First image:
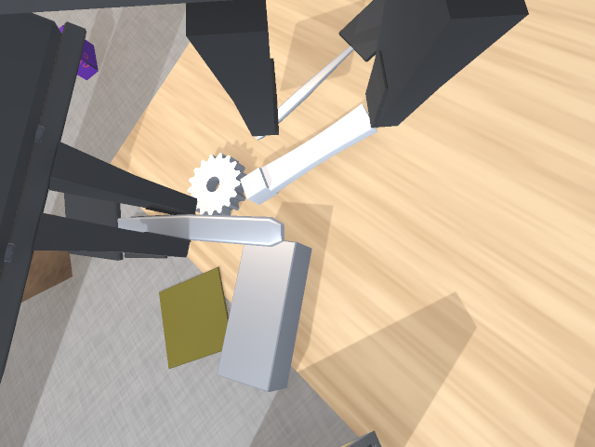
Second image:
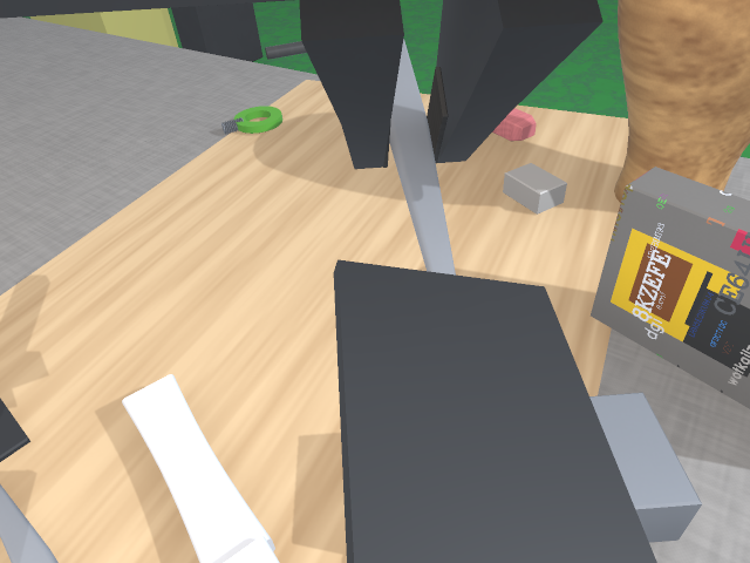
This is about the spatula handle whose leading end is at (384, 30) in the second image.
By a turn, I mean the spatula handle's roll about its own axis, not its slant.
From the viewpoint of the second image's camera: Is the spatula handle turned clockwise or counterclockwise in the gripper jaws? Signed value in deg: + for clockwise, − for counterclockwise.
17
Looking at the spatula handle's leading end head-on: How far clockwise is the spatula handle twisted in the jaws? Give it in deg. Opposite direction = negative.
-17
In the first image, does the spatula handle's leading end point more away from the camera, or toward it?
Toward
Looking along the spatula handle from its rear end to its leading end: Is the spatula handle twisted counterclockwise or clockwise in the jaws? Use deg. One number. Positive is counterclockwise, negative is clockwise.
-17
